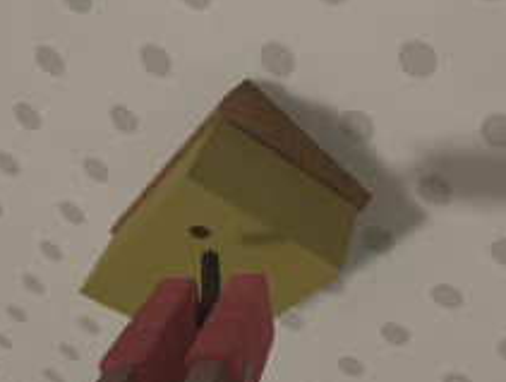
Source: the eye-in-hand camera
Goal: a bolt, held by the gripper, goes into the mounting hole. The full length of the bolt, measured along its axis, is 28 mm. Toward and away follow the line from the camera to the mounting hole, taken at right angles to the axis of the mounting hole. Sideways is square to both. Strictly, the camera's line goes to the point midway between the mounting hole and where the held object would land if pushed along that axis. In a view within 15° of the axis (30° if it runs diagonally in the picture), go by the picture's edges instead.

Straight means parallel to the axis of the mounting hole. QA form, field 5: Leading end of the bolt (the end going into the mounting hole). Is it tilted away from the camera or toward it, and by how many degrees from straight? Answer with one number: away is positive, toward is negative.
33.8°
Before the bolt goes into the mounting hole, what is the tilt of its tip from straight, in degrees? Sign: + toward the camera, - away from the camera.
-33.8°
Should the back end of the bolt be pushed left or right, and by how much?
Left, 10.4°
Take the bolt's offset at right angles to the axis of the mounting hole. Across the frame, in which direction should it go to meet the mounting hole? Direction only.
left
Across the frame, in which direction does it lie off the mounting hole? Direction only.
right
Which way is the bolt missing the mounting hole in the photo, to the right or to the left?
It's missing it to the right.
